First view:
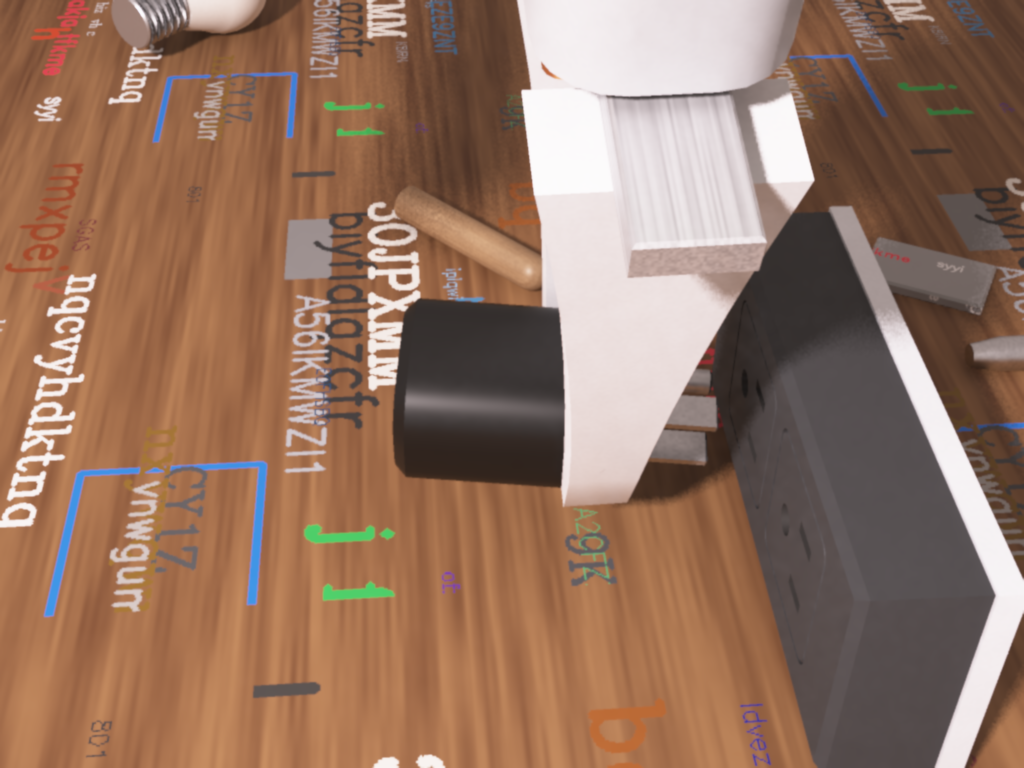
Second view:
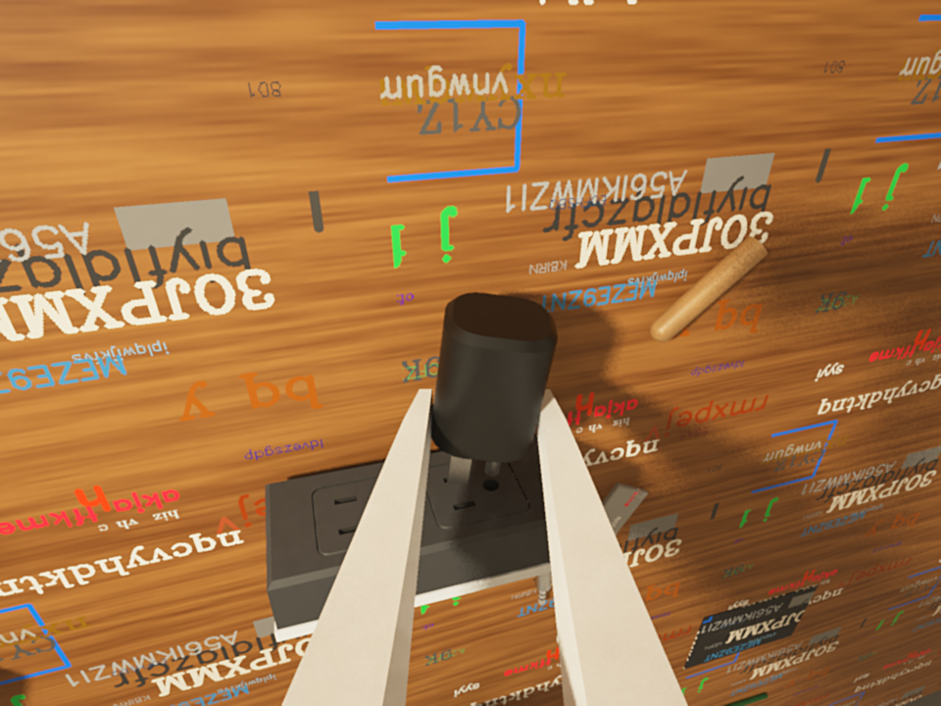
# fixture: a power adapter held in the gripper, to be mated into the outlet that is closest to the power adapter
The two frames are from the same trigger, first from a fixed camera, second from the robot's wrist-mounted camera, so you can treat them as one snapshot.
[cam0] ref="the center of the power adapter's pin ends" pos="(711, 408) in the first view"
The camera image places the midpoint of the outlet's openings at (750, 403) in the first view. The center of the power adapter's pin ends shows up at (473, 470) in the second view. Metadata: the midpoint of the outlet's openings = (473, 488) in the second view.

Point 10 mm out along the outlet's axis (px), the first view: (697, 405)
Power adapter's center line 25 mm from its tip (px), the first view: (578, 399)
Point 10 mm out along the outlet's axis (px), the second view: (474, 466)
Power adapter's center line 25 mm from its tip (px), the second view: (484, 410)
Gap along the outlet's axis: 7.3 mm
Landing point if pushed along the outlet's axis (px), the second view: (473, 486)
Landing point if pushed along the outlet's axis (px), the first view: (750, 407)
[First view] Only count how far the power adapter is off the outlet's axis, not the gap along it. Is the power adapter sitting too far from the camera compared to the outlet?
Yes
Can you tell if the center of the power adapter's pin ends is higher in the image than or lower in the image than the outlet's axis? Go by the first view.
Lower
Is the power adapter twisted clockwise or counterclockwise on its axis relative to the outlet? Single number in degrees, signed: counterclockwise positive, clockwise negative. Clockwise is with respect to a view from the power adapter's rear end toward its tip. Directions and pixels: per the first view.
-18
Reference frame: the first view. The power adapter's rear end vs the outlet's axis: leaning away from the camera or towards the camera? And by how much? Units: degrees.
3 degrees away
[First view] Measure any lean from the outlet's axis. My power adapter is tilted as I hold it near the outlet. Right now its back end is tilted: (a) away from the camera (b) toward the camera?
a
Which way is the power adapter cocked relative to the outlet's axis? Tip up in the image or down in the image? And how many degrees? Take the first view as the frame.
6 degrees down
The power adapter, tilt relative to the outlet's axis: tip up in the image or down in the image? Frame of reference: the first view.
Down
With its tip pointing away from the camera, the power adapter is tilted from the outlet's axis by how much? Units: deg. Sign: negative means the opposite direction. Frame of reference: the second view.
1
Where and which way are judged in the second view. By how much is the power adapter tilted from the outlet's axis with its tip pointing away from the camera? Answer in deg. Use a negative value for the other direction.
1
